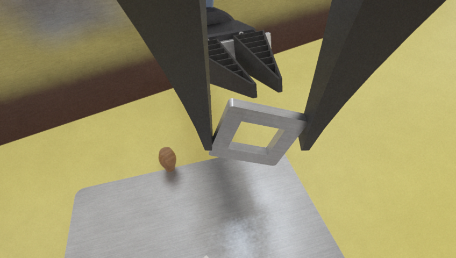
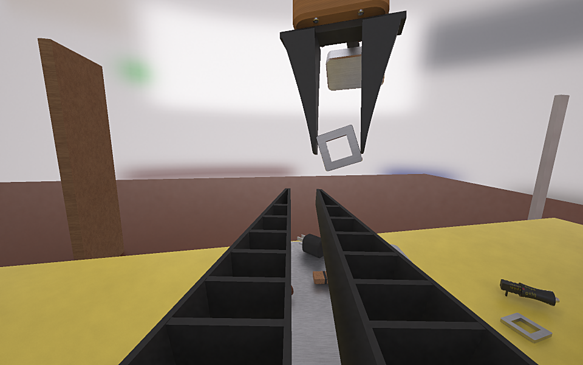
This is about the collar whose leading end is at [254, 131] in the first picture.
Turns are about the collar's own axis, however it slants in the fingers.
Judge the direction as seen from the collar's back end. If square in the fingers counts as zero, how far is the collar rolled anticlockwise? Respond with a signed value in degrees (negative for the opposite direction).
-17.0
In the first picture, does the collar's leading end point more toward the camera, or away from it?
Away
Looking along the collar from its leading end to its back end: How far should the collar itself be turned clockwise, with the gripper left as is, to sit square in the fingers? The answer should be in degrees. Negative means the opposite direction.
17.0
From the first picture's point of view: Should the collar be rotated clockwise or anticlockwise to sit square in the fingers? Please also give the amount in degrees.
17.0° anticlockwise
